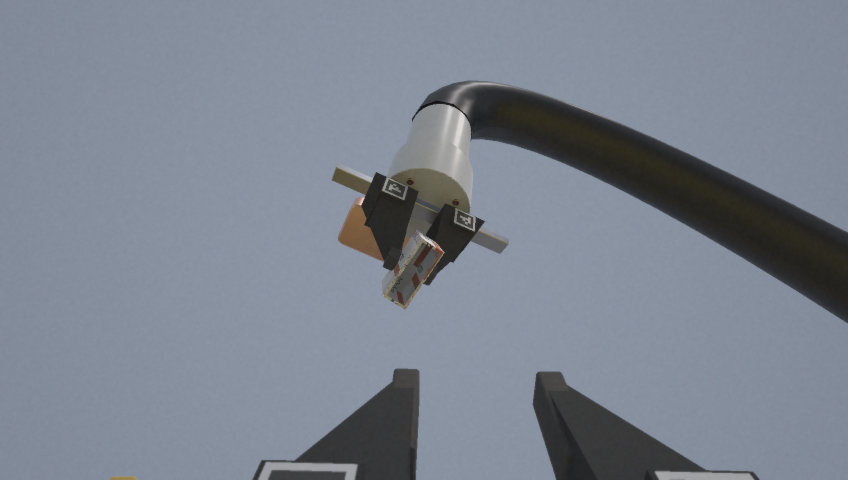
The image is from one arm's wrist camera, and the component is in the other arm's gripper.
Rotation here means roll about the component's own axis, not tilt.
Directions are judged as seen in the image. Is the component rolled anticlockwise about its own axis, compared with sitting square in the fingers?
No
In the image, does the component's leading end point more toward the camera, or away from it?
Toward
